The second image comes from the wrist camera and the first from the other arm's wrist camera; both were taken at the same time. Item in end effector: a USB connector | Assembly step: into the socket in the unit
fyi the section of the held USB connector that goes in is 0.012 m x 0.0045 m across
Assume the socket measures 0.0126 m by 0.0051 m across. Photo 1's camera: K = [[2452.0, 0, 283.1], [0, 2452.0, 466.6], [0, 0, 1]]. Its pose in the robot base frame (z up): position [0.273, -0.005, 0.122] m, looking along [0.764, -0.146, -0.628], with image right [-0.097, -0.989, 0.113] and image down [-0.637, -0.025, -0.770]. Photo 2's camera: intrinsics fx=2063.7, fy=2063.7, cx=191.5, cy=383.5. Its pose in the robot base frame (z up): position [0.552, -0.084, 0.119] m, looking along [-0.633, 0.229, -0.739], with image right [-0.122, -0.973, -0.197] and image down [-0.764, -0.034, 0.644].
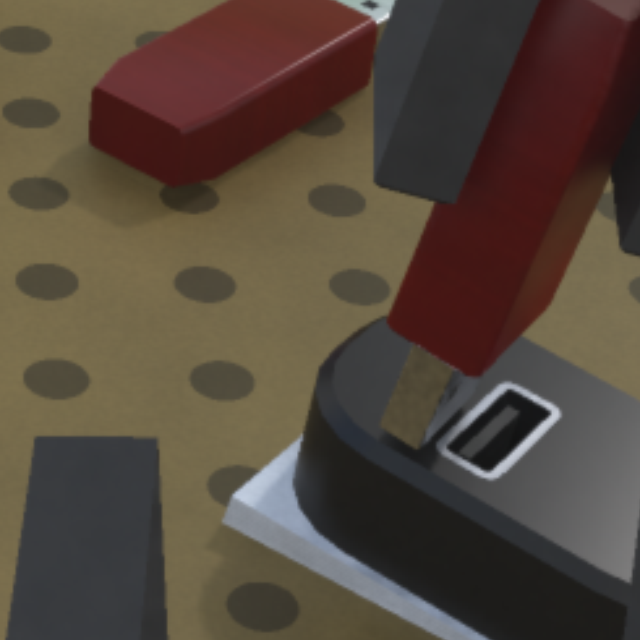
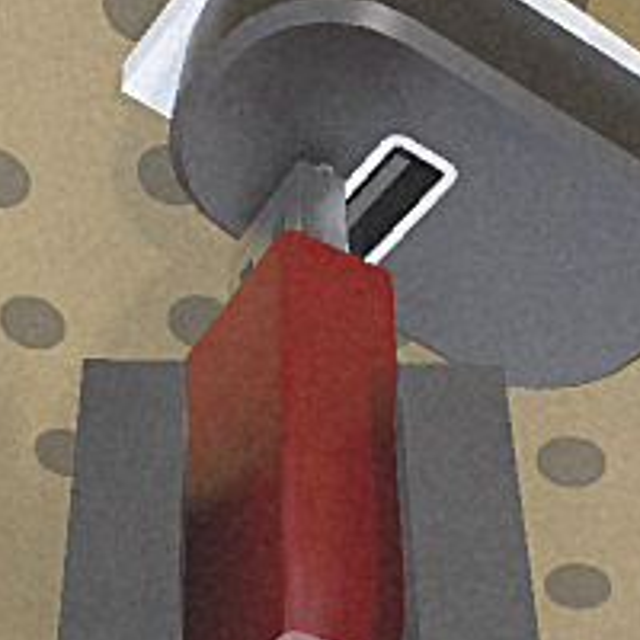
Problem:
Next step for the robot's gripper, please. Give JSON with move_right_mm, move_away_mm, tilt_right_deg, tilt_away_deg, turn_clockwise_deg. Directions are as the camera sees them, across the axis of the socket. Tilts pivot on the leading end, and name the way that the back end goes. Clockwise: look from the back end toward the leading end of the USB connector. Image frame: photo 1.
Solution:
{"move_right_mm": 7.2, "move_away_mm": 2.2, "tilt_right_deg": -6, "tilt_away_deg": 0, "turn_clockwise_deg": 3}
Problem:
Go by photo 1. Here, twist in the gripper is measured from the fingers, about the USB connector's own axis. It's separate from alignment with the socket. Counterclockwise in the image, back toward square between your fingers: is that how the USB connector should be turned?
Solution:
Yes
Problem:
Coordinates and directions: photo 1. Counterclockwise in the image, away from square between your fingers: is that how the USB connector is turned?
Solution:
No
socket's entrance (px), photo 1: (499, 430)
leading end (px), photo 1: (426, 410)
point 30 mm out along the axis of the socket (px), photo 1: (579, 175)
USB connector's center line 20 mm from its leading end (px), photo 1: (497, 249)
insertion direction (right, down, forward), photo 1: [-0.18, 0.74, 0.65]
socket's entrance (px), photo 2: (377, 206)
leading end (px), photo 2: (285, 217)
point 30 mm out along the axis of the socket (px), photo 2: (349, 461)
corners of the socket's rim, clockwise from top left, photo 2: (396, 142), (447, 173), (359, 266), (309, 238)
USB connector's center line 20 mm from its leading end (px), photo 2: (287, 385)
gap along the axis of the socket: 2 mm
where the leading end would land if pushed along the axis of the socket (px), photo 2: (287, 205)
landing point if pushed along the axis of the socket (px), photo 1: (423, 422)
